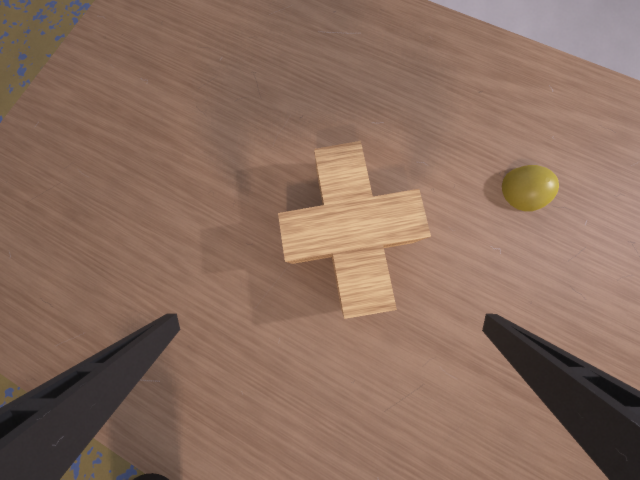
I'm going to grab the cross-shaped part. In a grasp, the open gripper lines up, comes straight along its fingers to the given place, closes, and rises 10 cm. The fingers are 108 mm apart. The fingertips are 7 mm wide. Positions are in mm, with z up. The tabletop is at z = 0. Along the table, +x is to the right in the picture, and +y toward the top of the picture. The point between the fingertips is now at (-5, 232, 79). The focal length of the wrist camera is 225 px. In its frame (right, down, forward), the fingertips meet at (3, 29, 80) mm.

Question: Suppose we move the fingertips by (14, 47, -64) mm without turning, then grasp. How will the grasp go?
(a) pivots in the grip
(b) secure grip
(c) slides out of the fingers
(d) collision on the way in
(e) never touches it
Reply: b

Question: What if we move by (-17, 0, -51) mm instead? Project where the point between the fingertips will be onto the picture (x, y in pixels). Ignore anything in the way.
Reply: (298, 303)

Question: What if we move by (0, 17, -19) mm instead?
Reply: (327, 272)
